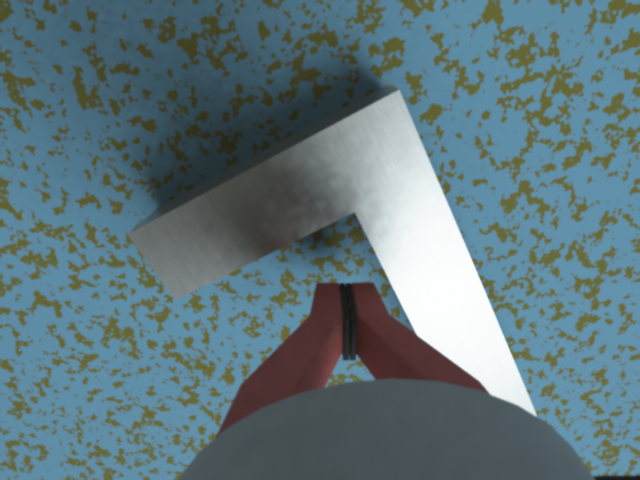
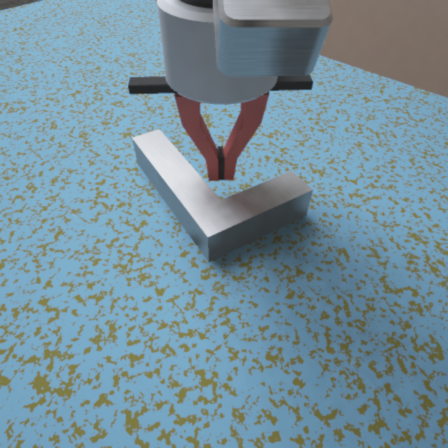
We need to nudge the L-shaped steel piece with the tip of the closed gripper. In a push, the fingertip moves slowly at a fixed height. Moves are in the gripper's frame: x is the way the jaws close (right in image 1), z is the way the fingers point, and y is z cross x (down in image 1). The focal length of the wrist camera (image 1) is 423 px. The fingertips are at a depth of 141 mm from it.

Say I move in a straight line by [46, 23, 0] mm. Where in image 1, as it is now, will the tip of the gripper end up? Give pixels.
[473, 357]

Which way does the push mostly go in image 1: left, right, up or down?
right

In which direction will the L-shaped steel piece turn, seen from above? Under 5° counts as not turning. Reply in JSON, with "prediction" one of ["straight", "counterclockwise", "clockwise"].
{"prediction": "counterclockwise"}

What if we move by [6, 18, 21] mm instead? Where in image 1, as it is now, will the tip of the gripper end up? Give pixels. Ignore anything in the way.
[356, 315]

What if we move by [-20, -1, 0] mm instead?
[284, 298]
